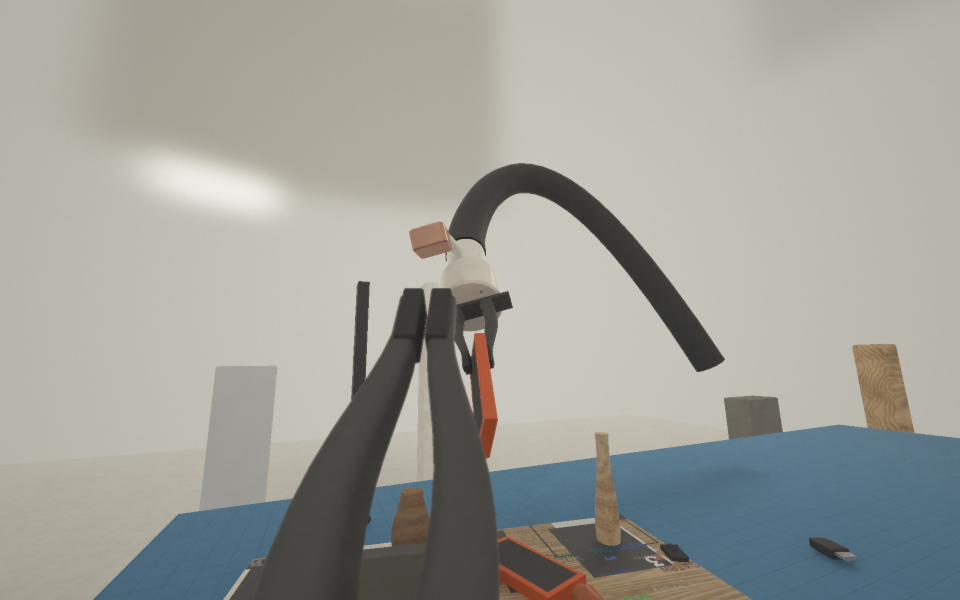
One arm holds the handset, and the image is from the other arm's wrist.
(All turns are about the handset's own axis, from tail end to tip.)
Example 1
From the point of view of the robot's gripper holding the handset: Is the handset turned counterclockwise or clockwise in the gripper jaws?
counterclockwise
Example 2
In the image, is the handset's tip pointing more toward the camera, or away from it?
toward
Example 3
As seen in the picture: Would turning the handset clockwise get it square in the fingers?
no
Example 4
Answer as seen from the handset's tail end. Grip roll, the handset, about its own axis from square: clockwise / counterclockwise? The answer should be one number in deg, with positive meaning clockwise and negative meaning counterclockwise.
-21
